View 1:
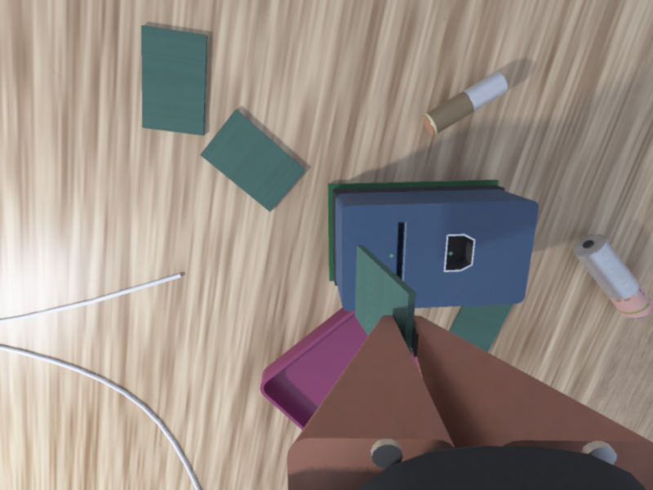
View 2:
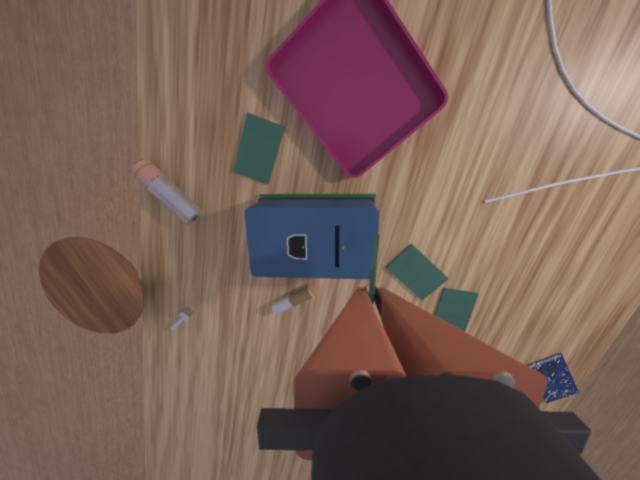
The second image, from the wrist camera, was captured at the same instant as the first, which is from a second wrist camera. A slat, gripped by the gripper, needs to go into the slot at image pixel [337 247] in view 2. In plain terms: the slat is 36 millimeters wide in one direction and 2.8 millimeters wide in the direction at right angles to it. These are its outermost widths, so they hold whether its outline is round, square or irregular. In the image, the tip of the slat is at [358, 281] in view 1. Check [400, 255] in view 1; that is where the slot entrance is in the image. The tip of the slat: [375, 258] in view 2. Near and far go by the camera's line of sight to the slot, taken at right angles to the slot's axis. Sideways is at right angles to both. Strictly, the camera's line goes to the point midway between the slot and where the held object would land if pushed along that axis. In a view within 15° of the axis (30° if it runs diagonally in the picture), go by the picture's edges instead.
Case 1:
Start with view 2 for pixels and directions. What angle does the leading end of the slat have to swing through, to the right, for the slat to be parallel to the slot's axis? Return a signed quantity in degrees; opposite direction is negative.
-9.3
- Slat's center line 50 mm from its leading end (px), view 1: [401, 333]
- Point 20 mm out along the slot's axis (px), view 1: [410, 268]
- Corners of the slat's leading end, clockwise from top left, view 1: [356, 245], [362, 244], [360, 314], [354, 315]
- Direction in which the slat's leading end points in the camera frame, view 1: [-0.23, -0.28, 0.93]
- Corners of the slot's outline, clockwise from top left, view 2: [335, 225], [339, 225], [339, 268], [334, 267]
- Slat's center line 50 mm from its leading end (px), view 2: [371, 294]
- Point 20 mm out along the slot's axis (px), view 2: [336, 256]
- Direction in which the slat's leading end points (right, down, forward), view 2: [0.24, -0.31, 0.92]
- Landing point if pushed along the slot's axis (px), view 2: [371, 245]
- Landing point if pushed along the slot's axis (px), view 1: [350, 260]
